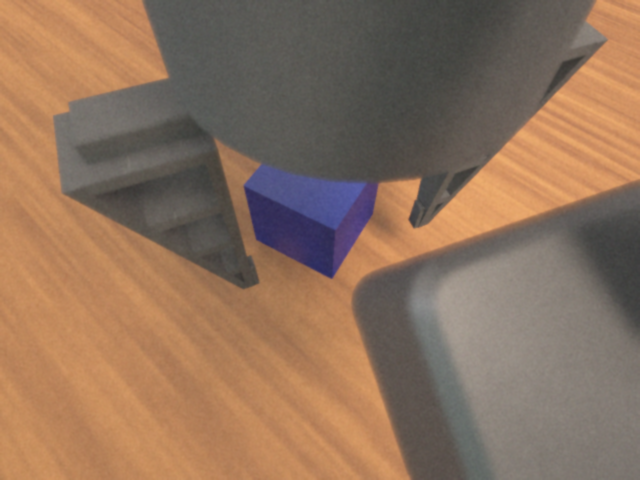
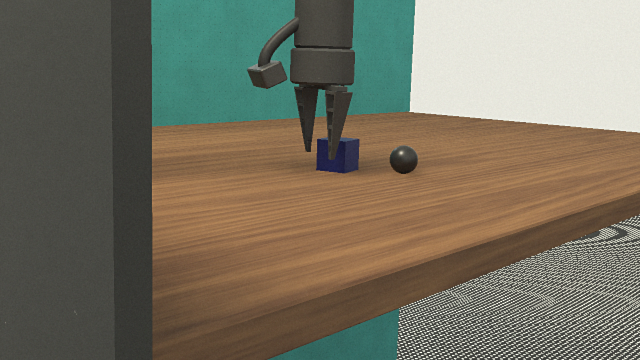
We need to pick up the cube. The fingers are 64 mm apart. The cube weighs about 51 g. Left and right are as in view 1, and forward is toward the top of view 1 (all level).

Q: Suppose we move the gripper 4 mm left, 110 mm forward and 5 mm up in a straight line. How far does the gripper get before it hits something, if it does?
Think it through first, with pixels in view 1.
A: Path of the gripper's tip: [337, 250] to [326, 59]
Height above the table: 19 mm to 23 mm
After 24 mm, a finger hits the cube at [258, 218].
Answer: About 24 mm
